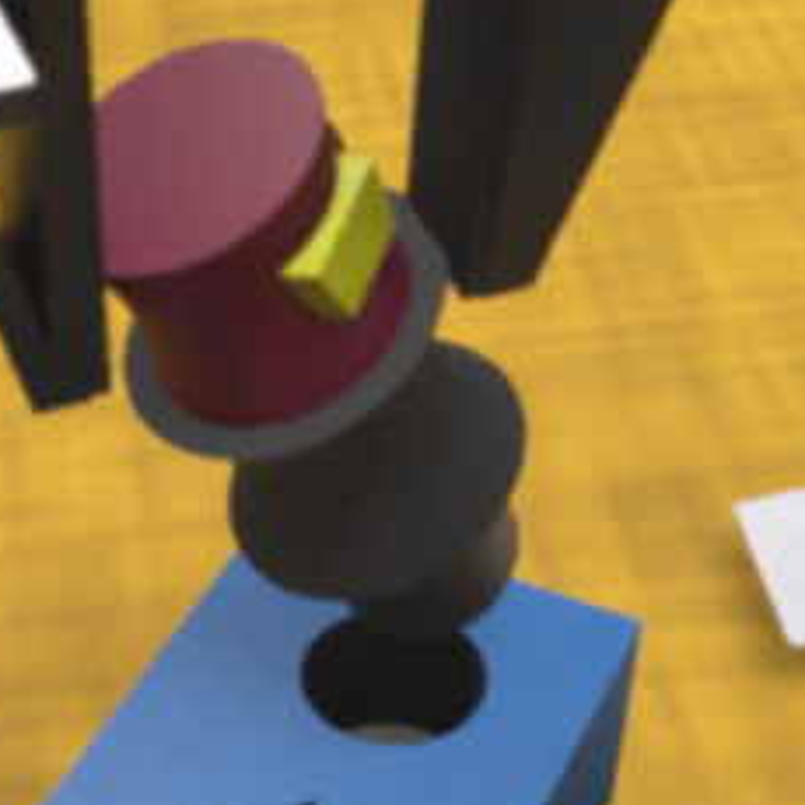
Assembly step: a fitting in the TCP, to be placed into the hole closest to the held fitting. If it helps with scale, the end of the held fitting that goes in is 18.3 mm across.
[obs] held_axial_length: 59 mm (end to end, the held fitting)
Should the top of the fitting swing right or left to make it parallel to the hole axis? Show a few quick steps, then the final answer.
Tip at (436, 568)
50 mm back along its center line: (231, 234)
If it were straight, that would be at (464, 112)
The difference has a component of 224.5 px left
At about 12.77 px/mm, that's 224.5 / 12.77 = 17.6 mm
Its top leans asin(17.6 / 50) = 21° that way, so its tip points right
Answer: right
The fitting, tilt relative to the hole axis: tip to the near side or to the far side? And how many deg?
14° to the far side
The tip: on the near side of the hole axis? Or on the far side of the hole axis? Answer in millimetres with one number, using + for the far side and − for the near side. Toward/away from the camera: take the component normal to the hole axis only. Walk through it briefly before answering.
Tip at (436, 568), hole at (393, 674)
Gap along the axis ≈ 9.3 mm
Pushed straight in, it lands at (432, 635)
Its miss has a component of 41.7 px to the far side
Scale that way ≈ 7.27 px/mm
Offset = 41.7 / 7.27 = 5.7 mm
Answer: 5.7
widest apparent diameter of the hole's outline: 189 px
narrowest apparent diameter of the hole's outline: 137 px
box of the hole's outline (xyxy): [299, 608, 488, 746]
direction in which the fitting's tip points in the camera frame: [0.40, 0.49, 0.77]
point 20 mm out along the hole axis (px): (399, 525)
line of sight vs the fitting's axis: 38°
